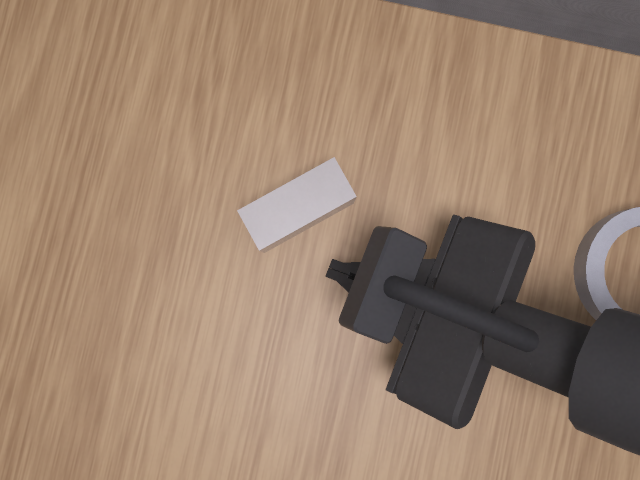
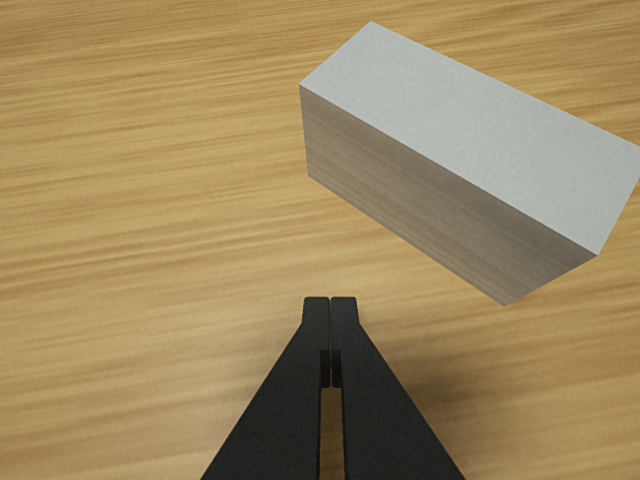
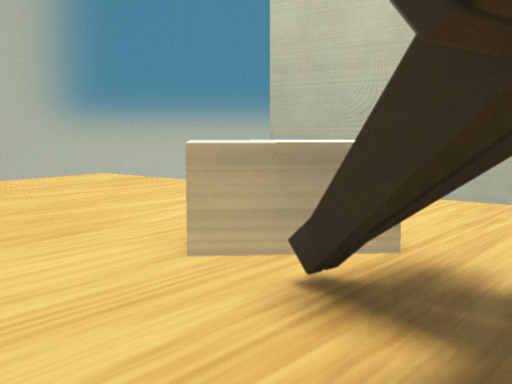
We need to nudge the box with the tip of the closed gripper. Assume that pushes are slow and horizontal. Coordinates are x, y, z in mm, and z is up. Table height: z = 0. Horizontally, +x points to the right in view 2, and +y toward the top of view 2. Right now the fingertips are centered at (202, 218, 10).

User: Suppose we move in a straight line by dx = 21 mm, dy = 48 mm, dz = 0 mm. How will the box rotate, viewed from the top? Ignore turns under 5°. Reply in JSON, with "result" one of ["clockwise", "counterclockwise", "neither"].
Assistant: {"result": "clockwise"}
